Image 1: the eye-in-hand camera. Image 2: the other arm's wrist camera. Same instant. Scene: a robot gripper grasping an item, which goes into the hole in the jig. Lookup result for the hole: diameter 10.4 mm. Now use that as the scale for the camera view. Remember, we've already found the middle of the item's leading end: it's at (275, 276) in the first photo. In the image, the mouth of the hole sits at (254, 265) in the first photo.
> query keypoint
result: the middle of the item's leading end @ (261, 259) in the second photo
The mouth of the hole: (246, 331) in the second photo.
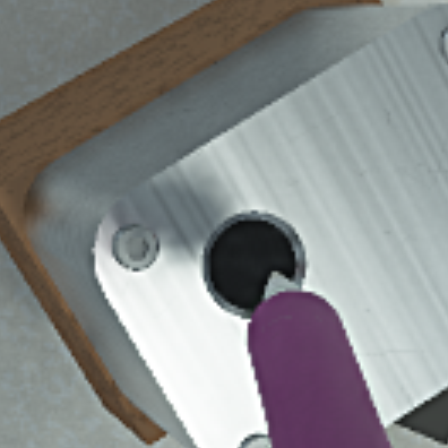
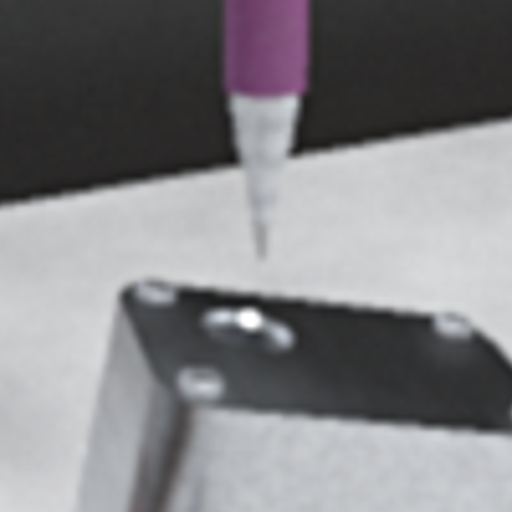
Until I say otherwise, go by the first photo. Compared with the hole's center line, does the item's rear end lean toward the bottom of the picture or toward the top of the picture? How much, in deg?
12° down
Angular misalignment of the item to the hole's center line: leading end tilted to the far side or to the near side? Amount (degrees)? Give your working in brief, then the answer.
Leading end at (275, 276)
50 mm back along its center line: (322, 424)
If it were straight, that would be at (417, 337)
The difference has a component of 49.0 px to the near side
At about 10.63 px/mm, that's 49.0 / 10.63 = 4.6 mm
Its rear end leans asin(4.6 / 50) = 5° that way, so its leading end points to the far side
Answer: 5° to the far side
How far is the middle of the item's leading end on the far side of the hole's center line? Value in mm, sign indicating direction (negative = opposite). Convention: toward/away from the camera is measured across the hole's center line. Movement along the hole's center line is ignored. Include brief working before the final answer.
The first photo: leading end at (275, 276), hole at (254, 265)
The second photo: leading end at (261, 259), hole at (246, 331)
Let g be the gap along the axis, d the offset away from the first photo's camera, and s the offset downward in the first photo
s ≈ 0.2 mm
In the first photo it looks 2.5 mm out along the axis: 0.26 g + 0.96 d = 2.5
In the second photo it looks 9.5 mm out along the axis: 0.93 g - 0.2 d - 0.3 s = 9.5
Solving: g = 10.2 mm, d = -0.2 mm
Answer: -0.2
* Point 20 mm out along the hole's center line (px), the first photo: (300, 285)
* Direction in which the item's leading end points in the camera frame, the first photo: [-0.14, -0.39, 0.91]
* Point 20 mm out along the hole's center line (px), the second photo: (280, 188)
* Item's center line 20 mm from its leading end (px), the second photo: (264, 112)
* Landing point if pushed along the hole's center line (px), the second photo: (244, 330)
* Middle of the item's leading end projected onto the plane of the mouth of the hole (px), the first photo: (252, 266)
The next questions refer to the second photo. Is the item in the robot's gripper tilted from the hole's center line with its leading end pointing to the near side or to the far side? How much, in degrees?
7° to the far side
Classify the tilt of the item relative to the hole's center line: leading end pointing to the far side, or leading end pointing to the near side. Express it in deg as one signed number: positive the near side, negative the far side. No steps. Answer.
-7
